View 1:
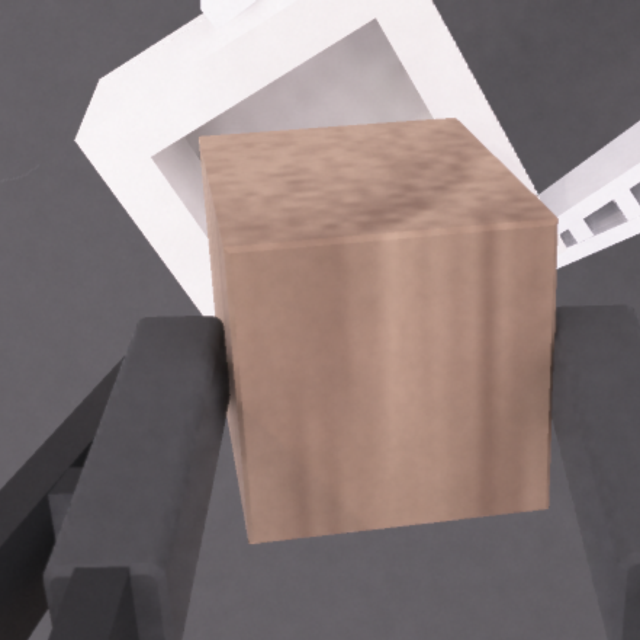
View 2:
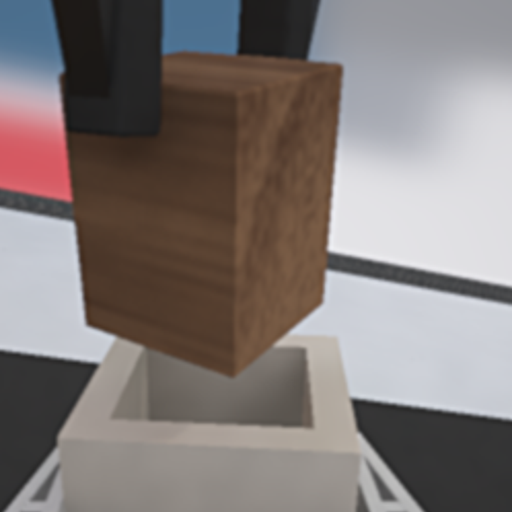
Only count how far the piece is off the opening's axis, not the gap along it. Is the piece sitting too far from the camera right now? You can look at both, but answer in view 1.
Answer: Yes
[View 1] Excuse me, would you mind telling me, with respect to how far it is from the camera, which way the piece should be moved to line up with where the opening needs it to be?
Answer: Nearer the camera
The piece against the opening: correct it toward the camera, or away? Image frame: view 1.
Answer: toward the camera
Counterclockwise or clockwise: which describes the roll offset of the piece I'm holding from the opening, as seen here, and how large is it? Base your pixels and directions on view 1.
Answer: Clockwise, 29°.
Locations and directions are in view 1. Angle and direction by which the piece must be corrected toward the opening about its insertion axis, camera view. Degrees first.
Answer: 29° counterclockwise
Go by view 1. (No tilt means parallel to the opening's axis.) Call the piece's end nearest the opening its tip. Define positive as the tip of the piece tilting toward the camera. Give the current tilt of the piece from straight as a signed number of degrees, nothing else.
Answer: -3
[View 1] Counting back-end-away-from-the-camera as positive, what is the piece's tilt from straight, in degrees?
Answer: -3 degrees
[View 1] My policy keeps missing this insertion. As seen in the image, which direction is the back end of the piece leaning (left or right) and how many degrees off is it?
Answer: Right, 6 degrees
